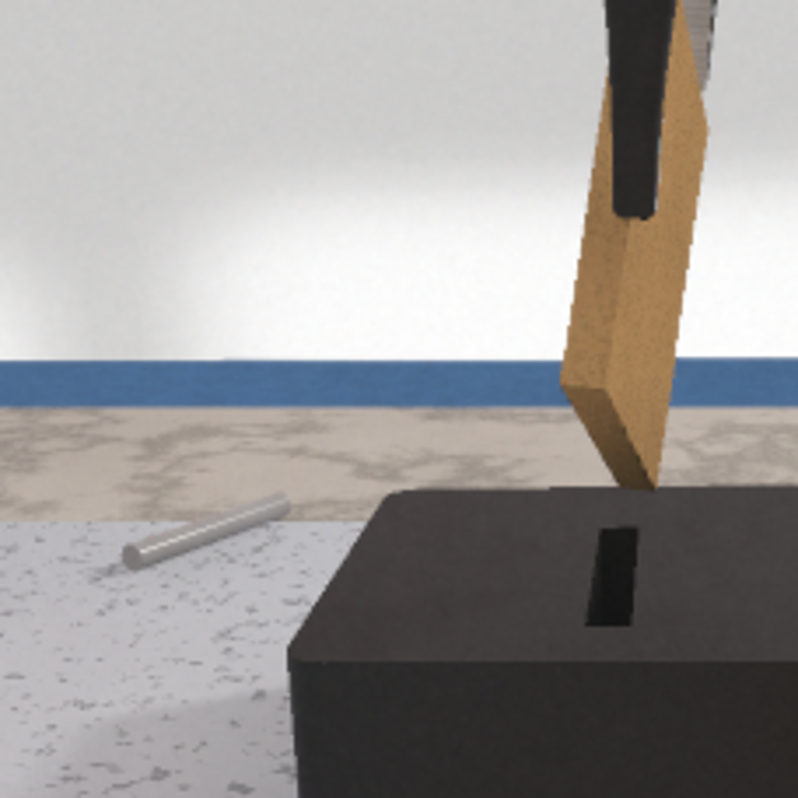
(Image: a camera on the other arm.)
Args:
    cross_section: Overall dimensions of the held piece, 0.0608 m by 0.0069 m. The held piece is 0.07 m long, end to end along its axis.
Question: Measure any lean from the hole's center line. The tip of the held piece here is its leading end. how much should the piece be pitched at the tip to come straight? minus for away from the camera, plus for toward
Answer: -27°
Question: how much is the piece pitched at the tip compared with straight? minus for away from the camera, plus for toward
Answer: +27°
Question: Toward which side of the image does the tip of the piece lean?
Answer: Left
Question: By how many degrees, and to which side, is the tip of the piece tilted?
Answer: 9° to the left
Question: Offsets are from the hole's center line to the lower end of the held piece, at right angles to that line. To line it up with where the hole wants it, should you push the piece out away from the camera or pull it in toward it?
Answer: Push out
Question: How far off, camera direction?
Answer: 23.9 mm too close to the camera.
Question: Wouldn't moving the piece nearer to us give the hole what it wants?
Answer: No
